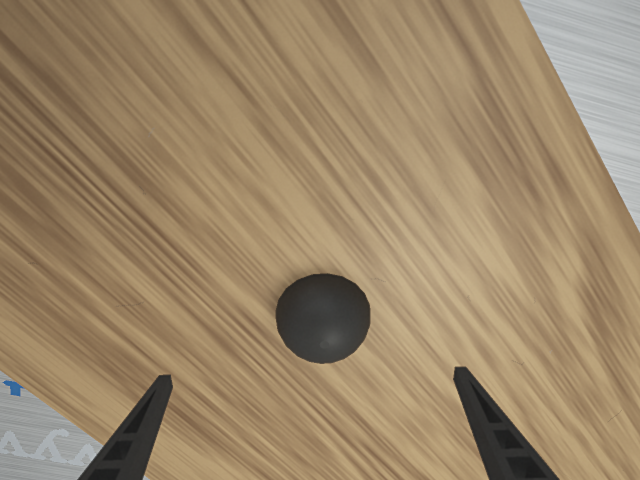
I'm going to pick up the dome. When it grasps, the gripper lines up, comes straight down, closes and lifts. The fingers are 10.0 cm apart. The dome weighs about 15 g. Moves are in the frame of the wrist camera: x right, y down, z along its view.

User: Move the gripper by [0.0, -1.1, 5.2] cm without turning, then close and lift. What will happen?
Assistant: It's held firmly, and lifts cleanly.

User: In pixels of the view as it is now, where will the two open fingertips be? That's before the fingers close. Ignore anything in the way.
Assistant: [207, 324] and [422, 319]

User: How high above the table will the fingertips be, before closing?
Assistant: 0.7 cm
